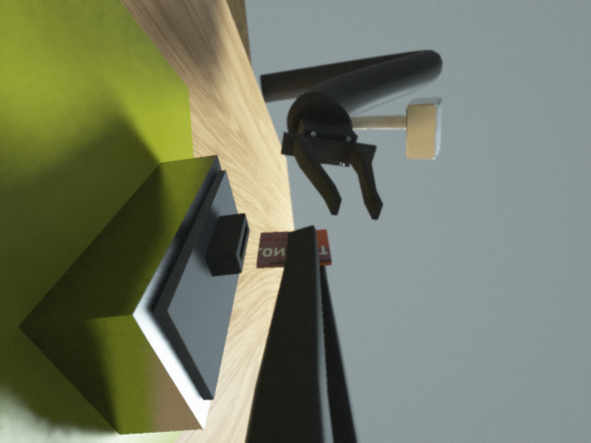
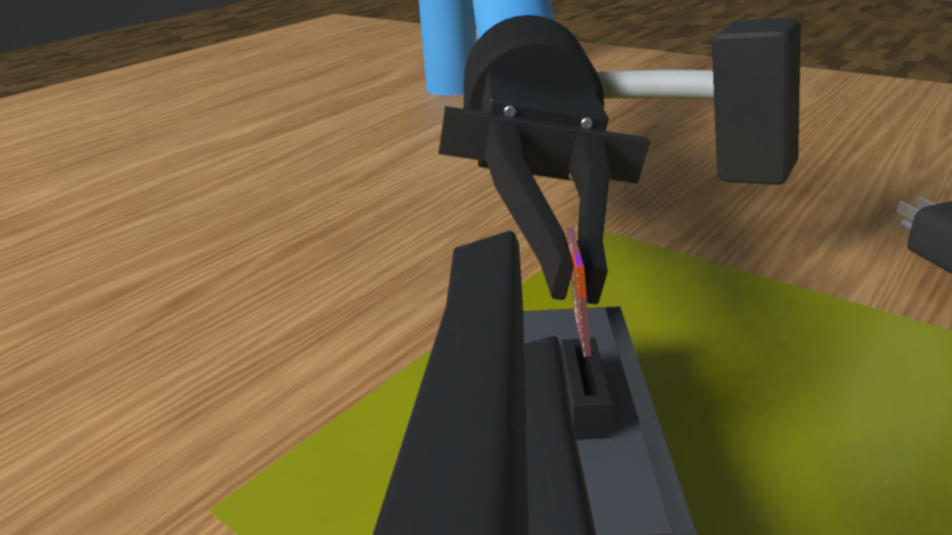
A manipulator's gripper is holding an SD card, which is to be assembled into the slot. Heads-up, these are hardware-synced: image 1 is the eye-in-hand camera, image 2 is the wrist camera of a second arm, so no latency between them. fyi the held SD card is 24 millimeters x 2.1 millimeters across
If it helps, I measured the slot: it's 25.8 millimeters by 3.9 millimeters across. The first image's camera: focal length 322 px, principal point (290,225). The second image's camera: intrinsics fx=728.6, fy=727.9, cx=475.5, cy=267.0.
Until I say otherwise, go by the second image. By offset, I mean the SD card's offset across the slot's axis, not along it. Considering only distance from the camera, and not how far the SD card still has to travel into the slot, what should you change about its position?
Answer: Move it closer to the camera

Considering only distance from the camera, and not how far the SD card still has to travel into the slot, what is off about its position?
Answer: It is too far from the camera

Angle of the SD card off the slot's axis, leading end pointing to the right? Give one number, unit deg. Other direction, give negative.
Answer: 5

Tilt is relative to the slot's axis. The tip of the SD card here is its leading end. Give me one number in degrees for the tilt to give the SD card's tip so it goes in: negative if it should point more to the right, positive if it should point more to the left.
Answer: +5°
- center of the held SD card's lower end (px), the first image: (258,249)
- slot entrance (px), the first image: (243,240)
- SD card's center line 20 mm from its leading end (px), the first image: (302,247)
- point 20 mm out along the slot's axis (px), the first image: (285,236)
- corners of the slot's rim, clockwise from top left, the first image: (246,222), (248,229), (241,261), (239,254)
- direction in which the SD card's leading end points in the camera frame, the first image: [-1.00, 0.05, 0.03]
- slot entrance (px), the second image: (585,368)
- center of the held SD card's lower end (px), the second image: (582,333)
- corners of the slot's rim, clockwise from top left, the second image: (573,344), (585,344), (598,395), (584,396)
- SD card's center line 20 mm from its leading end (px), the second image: (577,280)
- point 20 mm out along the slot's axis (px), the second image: (586,315)
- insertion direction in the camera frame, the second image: [0.06, 0.87, 0.50]
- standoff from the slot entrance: 7.8 mm
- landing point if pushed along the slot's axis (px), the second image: (581,353)
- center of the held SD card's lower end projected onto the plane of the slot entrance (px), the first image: (241,251)

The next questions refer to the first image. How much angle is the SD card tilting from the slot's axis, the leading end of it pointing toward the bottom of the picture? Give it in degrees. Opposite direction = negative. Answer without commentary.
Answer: -4

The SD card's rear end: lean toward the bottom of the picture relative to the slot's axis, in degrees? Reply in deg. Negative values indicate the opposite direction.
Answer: 4
